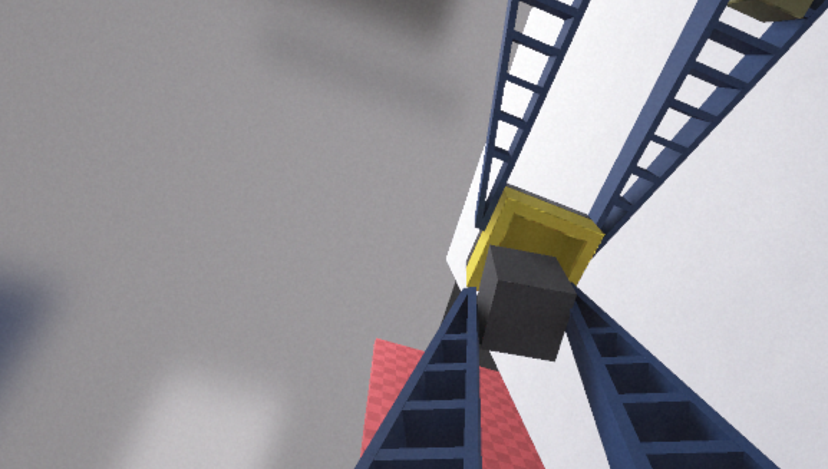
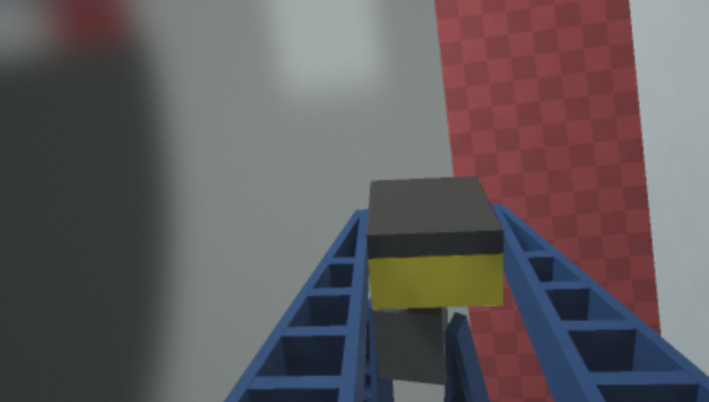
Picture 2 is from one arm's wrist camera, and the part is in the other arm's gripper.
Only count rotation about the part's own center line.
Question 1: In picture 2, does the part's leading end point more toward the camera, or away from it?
Toward
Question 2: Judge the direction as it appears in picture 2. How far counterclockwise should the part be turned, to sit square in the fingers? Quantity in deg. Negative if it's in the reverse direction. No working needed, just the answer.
-16
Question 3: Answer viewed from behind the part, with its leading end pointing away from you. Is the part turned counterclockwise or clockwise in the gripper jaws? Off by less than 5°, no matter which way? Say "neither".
Clockwise
